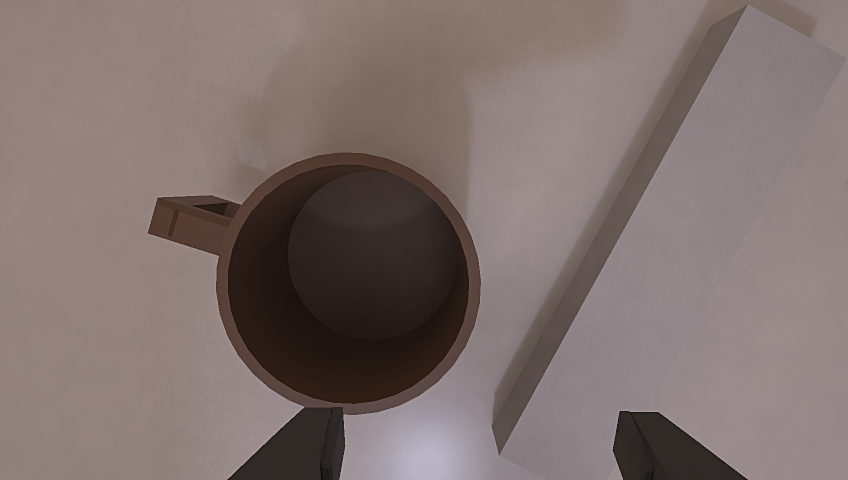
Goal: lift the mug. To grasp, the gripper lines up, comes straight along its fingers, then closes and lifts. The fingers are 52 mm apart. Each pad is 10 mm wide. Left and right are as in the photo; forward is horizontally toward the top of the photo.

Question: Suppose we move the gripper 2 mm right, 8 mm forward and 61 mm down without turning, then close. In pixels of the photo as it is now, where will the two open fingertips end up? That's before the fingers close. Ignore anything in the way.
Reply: [380, 317] and [561, 319]

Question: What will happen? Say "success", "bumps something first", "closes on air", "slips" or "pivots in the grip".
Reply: closes on air
